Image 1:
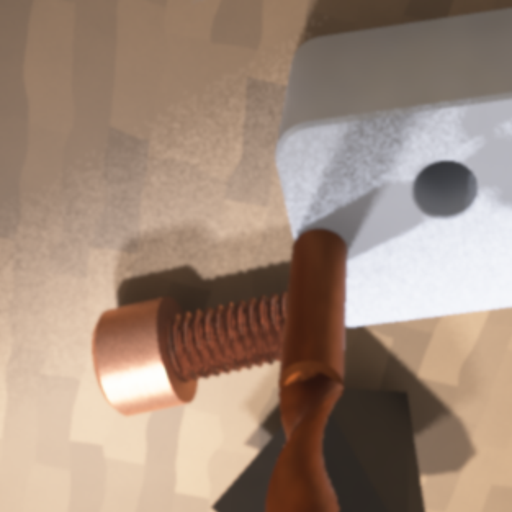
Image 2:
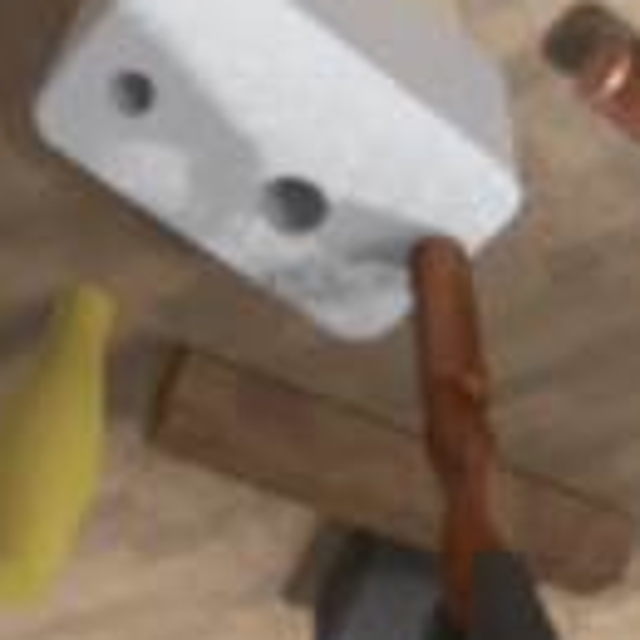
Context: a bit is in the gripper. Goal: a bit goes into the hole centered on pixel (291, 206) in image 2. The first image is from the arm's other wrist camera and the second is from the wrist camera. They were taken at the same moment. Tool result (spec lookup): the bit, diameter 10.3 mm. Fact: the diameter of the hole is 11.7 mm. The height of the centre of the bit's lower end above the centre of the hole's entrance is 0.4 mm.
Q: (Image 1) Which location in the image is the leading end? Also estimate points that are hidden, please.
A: (320, 248)
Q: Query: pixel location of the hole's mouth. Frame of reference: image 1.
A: (445, 189)
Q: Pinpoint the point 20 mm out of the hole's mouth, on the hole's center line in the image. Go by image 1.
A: (451, 249)
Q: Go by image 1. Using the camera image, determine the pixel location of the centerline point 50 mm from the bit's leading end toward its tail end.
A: (306, 442)
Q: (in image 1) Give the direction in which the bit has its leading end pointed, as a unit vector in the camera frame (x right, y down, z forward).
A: [0.00, -0.58, 0.81]
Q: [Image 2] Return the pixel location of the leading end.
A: (437, 255)
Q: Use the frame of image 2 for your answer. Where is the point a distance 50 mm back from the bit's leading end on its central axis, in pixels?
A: (463, 459)
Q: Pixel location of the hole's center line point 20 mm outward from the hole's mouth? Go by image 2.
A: (283, 281)
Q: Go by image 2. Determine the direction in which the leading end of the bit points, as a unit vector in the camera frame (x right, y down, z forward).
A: [-0.14, -0.55, 0.83]
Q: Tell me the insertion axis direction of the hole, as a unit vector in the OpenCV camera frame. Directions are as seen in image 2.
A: [-0.10, -0.58, 0.81]
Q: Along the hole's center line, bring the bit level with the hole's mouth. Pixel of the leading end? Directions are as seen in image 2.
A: (437, 254)
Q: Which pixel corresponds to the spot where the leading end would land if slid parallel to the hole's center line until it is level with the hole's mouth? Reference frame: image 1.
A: (320, 246)
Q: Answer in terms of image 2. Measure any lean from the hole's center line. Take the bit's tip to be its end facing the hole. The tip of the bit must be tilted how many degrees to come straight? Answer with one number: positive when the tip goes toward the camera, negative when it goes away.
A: +3°
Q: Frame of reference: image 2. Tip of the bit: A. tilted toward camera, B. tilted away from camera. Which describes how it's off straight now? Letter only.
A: B
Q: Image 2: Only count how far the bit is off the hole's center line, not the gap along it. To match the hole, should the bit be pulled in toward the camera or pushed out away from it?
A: Pulled in
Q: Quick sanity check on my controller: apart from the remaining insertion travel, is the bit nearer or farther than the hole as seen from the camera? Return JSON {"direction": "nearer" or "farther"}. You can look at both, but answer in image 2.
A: {"direction": "farther"}
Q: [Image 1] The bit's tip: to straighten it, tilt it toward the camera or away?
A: Away, by 3°.
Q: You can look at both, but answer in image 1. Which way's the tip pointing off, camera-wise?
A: Toward the camera.
